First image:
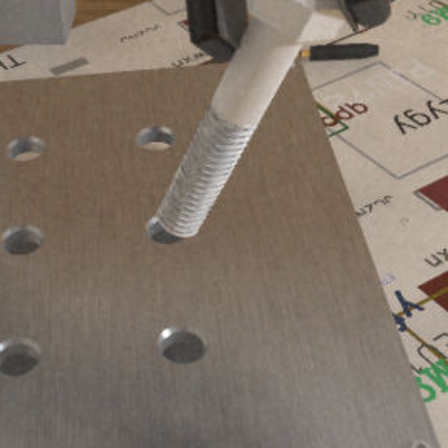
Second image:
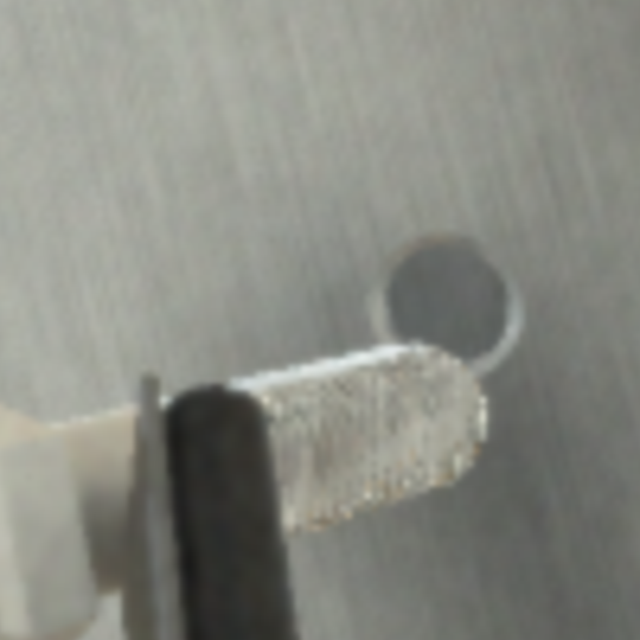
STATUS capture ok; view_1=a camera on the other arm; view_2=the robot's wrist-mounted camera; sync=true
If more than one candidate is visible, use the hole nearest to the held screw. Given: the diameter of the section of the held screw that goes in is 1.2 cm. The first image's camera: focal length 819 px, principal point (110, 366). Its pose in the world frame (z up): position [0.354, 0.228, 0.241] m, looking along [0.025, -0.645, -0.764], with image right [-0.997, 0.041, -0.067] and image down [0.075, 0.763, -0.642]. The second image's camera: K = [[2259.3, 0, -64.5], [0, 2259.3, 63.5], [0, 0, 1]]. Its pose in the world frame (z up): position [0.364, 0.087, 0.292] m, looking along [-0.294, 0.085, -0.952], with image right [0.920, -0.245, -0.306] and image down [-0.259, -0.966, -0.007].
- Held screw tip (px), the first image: (177, 221)
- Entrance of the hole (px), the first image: (182, 344)
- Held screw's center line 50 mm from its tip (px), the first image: (265, 54)
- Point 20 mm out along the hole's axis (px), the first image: (182, 296)
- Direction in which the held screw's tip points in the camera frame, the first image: [-0.30, 0.56, 0.77]
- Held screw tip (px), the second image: (422, 413)
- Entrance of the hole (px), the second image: (444, 308)
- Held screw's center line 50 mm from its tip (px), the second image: (60, 515)
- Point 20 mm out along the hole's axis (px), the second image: (424, 329)
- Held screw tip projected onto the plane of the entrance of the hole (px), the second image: (465, 353)
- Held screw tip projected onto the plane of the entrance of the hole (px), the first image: (178, 332)
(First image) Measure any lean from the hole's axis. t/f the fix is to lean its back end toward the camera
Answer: false
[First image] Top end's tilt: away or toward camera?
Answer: toward
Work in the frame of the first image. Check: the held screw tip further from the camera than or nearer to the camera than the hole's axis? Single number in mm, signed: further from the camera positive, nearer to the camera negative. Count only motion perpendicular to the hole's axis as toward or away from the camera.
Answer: 4.8
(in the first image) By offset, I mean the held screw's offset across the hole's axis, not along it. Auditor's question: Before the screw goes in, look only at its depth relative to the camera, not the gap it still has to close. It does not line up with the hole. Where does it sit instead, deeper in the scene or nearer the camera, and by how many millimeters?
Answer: Deeper in the scene, 4.8 mm
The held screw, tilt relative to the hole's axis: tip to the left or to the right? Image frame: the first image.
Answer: Left
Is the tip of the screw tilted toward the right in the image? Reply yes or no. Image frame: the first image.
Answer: no
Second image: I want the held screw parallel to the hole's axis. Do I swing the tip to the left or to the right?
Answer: Left
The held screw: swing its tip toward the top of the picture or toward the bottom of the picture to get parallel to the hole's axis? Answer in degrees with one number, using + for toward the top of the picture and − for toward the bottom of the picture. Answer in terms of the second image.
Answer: -1
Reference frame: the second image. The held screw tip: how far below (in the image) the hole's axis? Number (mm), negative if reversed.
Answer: 4.5
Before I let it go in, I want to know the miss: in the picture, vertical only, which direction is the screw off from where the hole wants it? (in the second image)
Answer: Down
